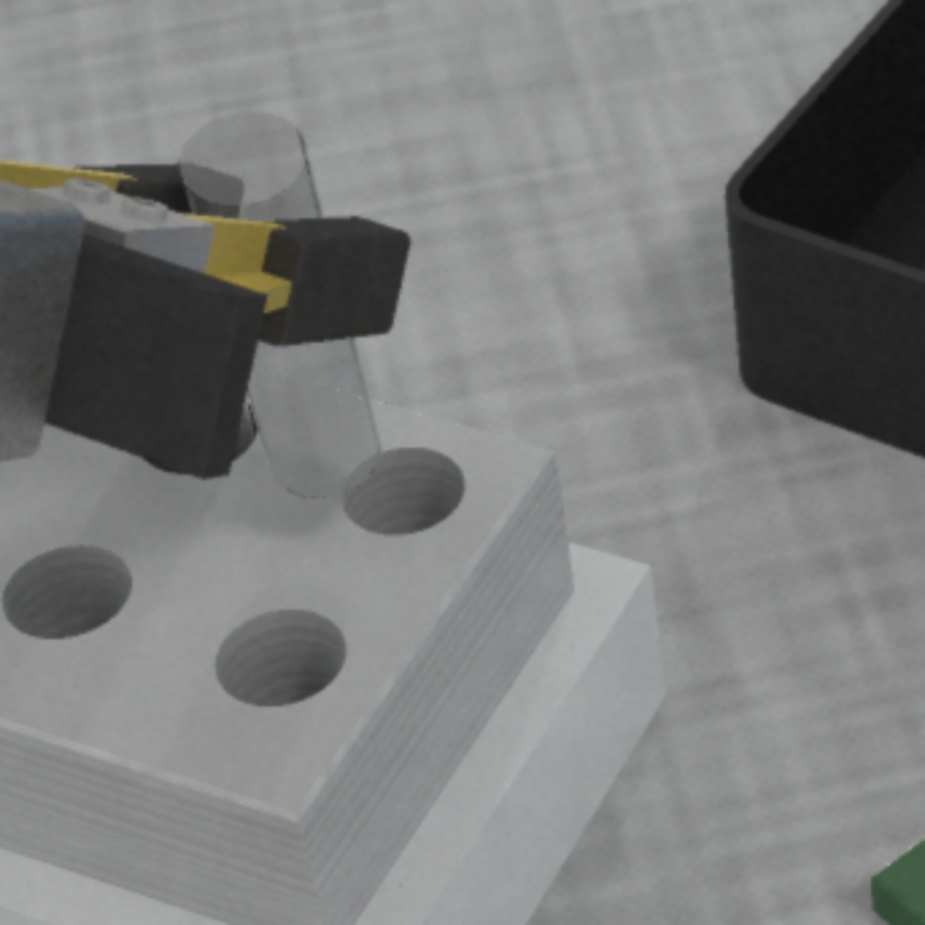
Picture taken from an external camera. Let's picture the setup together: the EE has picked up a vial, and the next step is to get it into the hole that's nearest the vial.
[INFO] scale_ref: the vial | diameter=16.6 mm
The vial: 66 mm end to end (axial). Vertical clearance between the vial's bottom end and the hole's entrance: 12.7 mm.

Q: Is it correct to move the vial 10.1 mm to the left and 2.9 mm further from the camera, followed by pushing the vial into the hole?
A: Not yet. That move goes the wrong way. Tilt the vial's tail end 2° to the right and 8° further from the camera, pivoting on its tip. Shift the vial 10.1 mm to the right and 2.9 mm further from the camera. Then slide it straight in.
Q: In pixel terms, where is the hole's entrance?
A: (403, 490)
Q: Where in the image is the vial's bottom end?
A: (326, 457)
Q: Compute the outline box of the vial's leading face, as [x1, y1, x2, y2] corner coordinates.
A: [275, 417, 377, 498]
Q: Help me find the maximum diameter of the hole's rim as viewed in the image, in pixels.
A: 126 px
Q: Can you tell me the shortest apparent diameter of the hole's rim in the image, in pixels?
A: 86 px
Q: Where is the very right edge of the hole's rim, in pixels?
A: (464, 478)
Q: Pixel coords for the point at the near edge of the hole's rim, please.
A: (412, 533)
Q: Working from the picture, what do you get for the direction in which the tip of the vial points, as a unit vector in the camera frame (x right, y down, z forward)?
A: [0.00, 0.62, 0.78]
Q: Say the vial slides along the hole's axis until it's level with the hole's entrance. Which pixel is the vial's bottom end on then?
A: (339, 517)
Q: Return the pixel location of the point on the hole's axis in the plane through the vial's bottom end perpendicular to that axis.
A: (391, 431)
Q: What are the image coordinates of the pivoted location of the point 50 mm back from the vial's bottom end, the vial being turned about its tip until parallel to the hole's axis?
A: (271, 199)
